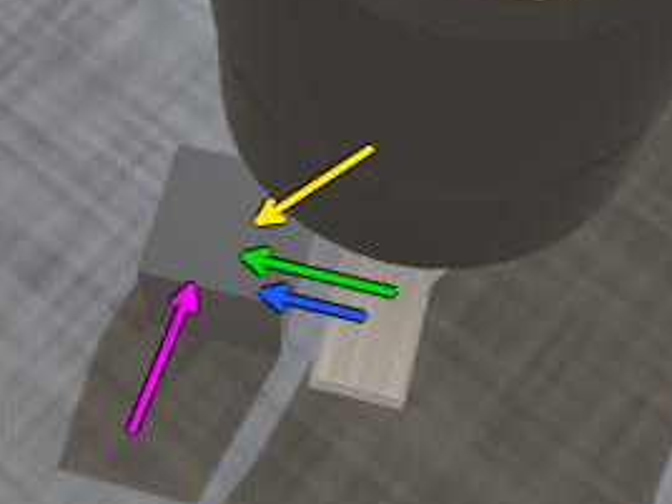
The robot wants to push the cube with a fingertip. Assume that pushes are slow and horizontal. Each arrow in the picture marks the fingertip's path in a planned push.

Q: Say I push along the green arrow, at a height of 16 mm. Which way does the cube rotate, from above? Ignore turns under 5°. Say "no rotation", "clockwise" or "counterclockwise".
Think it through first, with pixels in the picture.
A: The push goes from [393, 292] to [245, 256].
In the picture, it goes mostly left.
The center of mass is at [230, 252].
The push's line passes through the center of mass.
Pushing left, through the center of mass, slides it with almost no turn.
Answer: no rotation
